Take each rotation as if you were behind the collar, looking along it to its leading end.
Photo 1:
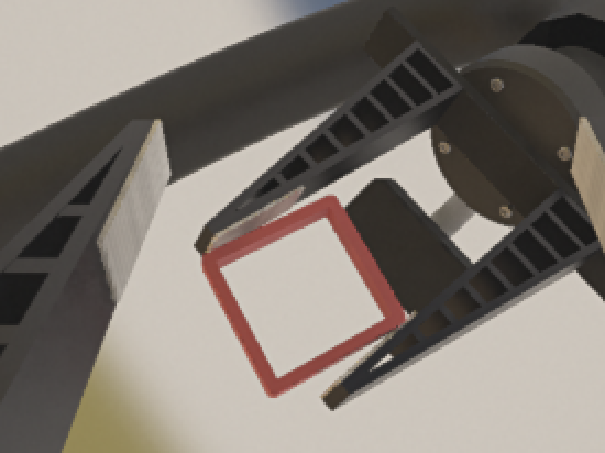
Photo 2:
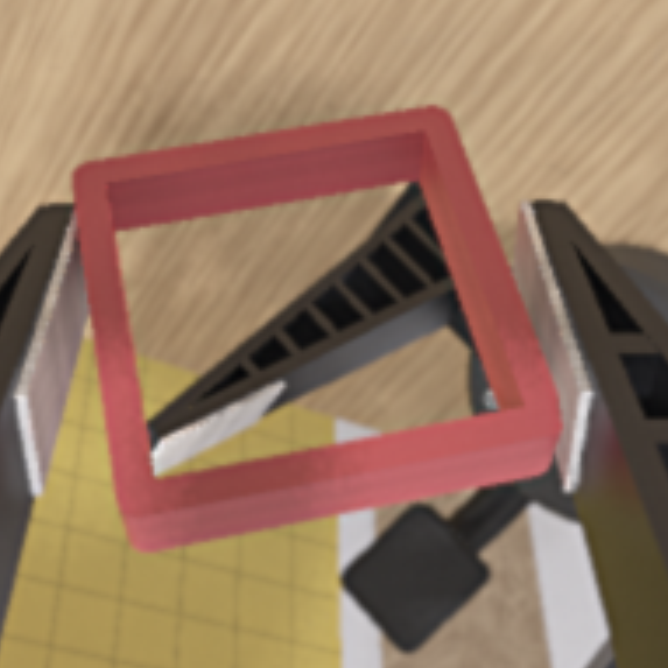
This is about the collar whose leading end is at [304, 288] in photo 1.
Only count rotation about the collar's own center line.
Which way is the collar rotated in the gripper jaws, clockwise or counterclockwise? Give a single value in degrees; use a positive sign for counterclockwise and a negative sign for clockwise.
11.8
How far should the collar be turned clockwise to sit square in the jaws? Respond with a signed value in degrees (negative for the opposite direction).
11.8
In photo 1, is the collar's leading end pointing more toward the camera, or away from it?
Toward
